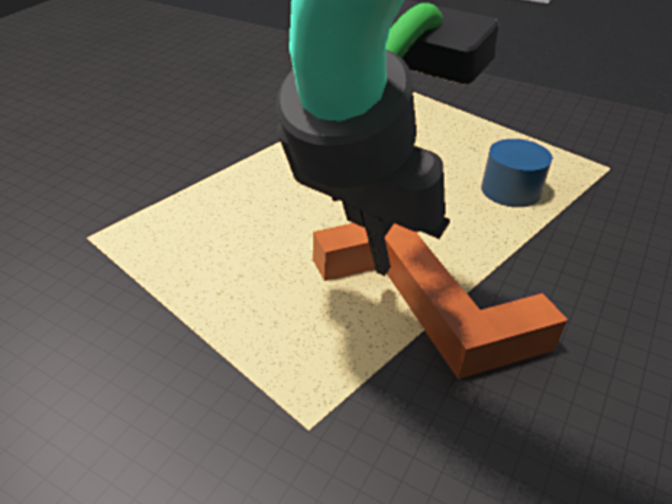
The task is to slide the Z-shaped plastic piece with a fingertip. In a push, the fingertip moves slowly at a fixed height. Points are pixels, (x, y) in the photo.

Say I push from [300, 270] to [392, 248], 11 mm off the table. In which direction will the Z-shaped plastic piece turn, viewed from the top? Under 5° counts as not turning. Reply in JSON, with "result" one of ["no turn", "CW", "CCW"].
{"result": "CW"}
